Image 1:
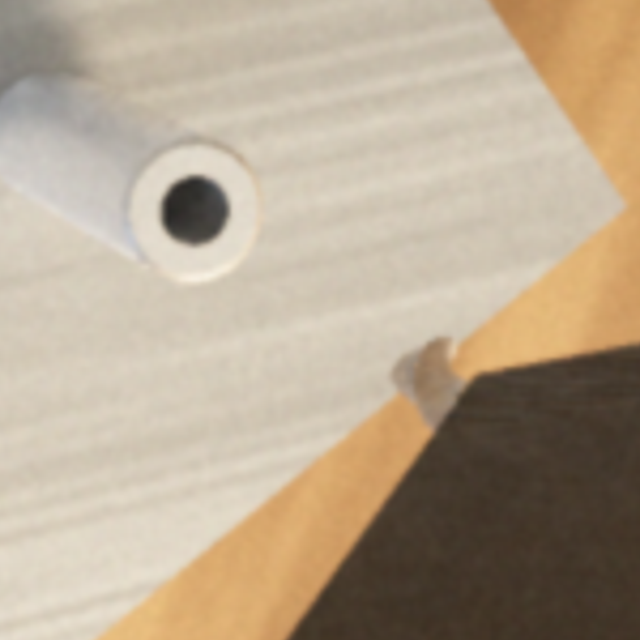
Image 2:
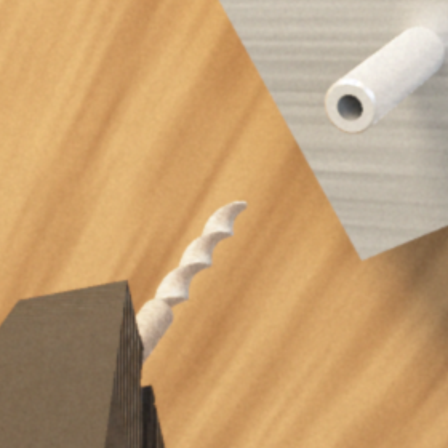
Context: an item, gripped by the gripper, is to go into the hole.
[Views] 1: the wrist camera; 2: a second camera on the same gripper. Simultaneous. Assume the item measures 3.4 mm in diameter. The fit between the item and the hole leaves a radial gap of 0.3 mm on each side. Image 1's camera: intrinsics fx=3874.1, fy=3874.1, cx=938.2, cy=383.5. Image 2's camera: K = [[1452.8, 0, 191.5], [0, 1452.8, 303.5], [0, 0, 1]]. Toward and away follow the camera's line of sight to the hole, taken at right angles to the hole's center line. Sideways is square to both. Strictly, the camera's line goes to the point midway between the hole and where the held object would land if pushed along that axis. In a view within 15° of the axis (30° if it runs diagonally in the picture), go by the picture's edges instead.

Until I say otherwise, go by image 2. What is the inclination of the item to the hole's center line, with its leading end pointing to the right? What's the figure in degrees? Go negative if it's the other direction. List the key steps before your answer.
Leading end at (234, 208)
30 mm back along its center line: (152, 321)
If it were straight, that would be at (105, 312)
The difference has a component of 46.6 px to the right
At about 8.79 px/mm, that's 46.6 / 8.79 = 5.3 mm
Its rear end leans asin(5.3 / 30) = 10° that way, so its leading end points to the left
Answer: -10
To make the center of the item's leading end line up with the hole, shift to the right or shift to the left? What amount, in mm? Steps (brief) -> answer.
Leading end at (234, 208), hole at (349, 107)
Gap along the axis ≈ 39.9 mm
Pushed straight in, it lands at (360, 106)
Its miss has a component of 11.0 px to the right
Scale that way ≈ 6.73 px/mm
Offset = 11.0 / 6.73 = 1.6 mm
Answer: left, 1.6 mm
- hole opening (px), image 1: (194, 210)
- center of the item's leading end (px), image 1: (423, 361)
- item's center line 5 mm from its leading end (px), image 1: (443, 385)
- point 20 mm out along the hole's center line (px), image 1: (314, 274)
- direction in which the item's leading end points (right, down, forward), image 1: [-0.30, -0.21, 0.93]
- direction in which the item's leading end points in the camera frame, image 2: [0.30, -0.44, 0.85]
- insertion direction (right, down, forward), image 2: [0.47, -0.41, 0.79]
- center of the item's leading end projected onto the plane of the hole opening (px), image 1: (165, 220)
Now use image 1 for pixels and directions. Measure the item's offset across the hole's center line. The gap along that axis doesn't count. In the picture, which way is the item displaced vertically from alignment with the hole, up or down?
Down
